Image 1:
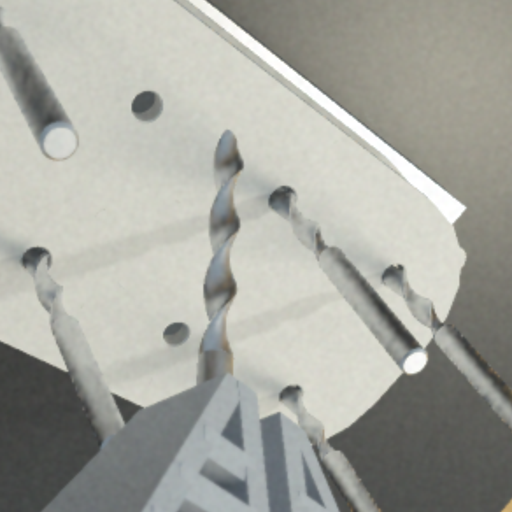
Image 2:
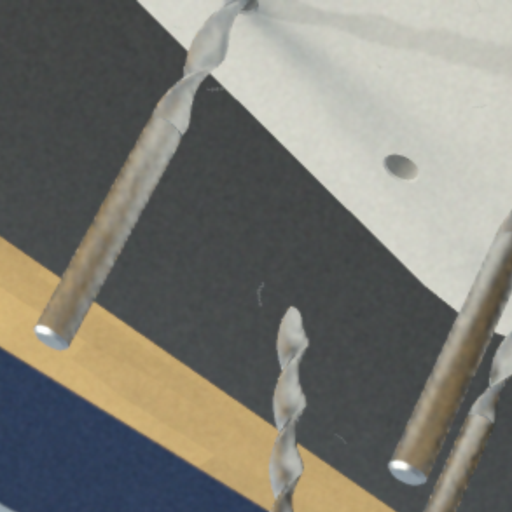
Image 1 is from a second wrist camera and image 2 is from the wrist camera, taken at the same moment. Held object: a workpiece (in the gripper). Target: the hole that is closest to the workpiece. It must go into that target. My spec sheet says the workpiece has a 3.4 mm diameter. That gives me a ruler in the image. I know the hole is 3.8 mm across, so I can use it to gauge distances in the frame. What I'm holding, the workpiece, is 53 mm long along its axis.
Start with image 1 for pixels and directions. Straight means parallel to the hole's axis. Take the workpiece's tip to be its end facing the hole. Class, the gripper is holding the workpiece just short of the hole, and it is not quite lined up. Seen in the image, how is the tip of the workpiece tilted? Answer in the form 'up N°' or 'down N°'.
up 18°
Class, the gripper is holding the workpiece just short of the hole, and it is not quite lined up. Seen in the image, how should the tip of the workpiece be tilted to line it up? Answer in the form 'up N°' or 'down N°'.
down 18°
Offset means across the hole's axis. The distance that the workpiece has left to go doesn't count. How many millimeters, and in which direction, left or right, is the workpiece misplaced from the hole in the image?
4 mm, right
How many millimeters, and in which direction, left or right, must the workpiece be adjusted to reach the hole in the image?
4 mm, left
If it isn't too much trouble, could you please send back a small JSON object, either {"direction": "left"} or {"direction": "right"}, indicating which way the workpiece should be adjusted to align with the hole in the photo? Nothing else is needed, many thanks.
{"direction": "left"}
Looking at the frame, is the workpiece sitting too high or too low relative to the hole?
Too high
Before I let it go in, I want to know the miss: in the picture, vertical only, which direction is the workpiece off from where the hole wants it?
Up
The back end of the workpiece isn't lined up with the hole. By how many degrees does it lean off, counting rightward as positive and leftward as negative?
-21°
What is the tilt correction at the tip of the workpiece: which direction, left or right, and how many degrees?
Left, 21°
